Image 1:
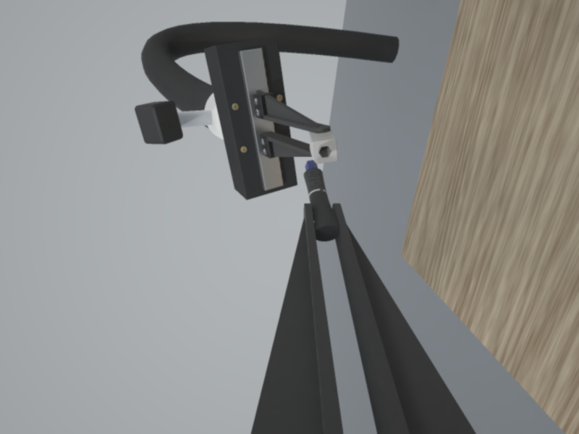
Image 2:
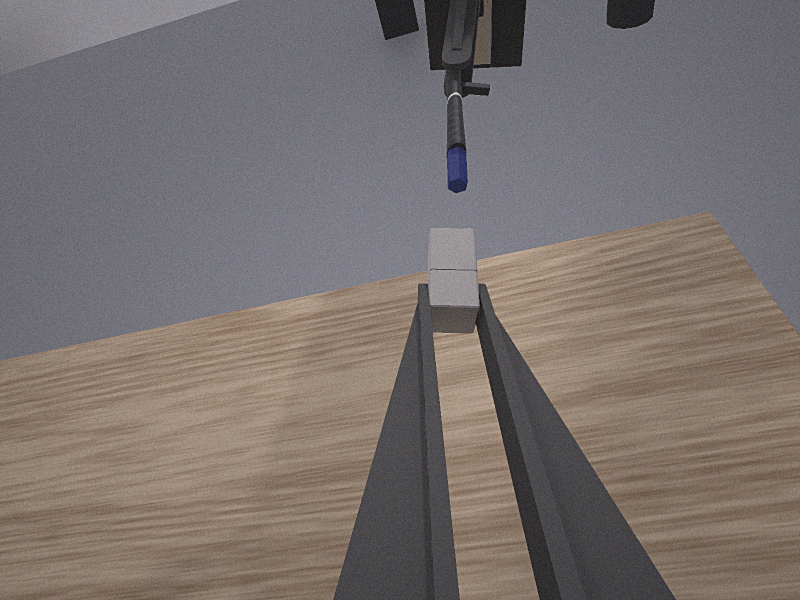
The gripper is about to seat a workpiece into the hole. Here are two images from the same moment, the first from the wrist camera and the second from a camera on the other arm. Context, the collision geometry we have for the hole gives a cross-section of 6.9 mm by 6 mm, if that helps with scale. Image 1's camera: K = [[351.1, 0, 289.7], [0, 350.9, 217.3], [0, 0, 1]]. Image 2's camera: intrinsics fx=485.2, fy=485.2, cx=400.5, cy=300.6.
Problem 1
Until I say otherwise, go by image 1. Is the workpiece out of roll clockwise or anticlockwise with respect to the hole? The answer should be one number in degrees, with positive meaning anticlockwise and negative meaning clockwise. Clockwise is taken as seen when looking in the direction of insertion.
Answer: 4
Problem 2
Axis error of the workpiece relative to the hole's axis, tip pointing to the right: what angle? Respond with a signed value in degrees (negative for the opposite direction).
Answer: 0
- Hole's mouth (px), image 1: (325, 151)
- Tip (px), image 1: (310, 165)
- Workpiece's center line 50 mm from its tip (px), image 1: (321, 208)
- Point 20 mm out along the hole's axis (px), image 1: (329, 164)
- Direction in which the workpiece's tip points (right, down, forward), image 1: [-0.02, -0.45, 0.89]
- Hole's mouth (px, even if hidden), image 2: (450, 243)
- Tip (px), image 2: (457, 186)
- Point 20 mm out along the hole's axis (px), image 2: (449, 192)
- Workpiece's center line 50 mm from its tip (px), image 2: (453, 80)
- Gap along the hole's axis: 13 mm
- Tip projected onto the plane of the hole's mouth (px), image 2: (459, 222)
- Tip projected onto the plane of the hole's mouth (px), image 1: (308, 156)
